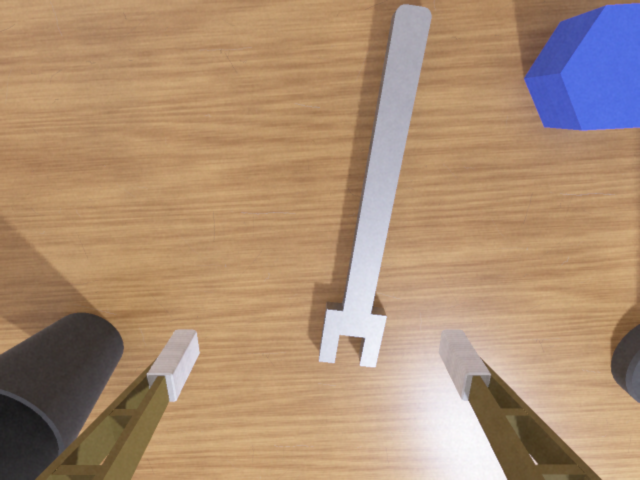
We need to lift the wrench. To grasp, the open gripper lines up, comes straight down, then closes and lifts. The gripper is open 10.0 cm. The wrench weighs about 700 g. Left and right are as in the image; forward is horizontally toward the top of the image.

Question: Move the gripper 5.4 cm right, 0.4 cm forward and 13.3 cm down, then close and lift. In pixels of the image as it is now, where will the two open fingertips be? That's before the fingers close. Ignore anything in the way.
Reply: (324, 230) and (456, 230)

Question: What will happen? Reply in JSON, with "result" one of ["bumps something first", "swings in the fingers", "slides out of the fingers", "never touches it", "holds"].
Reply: {"result": "holds"}

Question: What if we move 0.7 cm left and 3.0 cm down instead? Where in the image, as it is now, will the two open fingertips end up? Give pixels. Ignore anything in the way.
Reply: (203, 304) and (406, 304)

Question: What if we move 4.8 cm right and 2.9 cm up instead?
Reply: (313, 393) and (608, 393)

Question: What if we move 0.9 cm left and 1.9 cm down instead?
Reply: (192, 316) and (407, 316)

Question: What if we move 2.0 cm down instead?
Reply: (212, 315) and (425, 315)
